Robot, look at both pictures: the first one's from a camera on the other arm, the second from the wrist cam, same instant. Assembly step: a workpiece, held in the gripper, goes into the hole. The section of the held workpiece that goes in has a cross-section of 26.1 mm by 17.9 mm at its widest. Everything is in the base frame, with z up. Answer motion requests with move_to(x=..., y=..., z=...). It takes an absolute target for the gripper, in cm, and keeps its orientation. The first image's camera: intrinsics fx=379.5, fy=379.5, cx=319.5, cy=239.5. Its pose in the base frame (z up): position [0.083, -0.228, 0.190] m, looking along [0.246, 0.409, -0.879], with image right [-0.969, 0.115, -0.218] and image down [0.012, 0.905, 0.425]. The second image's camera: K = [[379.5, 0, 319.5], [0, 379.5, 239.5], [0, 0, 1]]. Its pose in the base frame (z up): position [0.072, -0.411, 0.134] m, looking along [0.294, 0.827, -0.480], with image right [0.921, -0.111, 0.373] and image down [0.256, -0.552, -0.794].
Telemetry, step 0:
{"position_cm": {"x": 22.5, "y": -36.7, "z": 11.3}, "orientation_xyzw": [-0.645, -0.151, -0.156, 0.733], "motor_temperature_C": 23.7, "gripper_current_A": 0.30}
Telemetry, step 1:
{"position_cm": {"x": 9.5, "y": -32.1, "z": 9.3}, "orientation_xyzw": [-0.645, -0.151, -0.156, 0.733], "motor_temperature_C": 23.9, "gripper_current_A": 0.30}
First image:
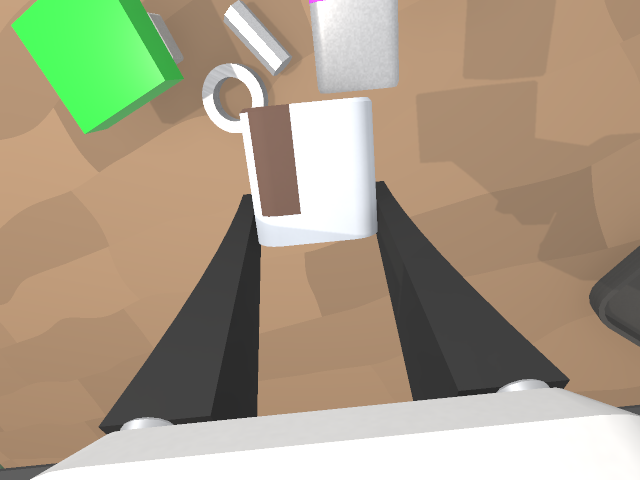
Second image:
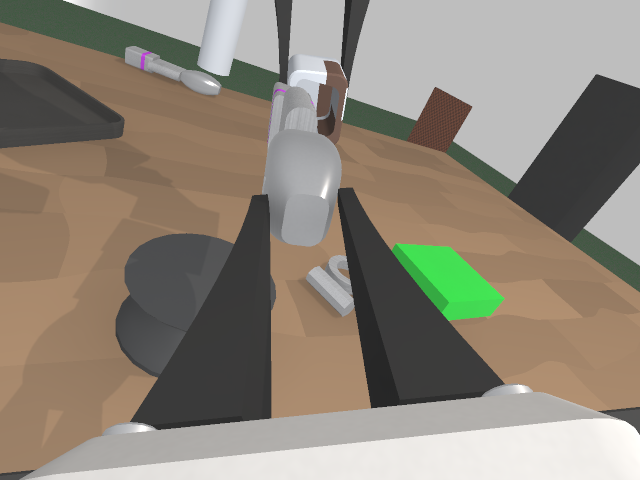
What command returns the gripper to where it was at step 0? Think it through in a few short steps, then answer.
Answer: Now at {"x": 9.5, "y": -32.1, "z": 9.3}
Move by {"x": 13.0, "y": -4.6, "z": 2.0}
x: 9.5 + 13.0 = 22.5
y: -32.1 - 4.6 = -36.7
z: 9.3 + 2.0 = 11.3
Answer: move_to(x=22.5, y=-36.7, z=11.3)
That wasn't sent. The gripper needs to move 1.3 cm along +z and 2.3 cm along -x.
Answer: move_to(x=7.2, y=-32.1, z=10.6)
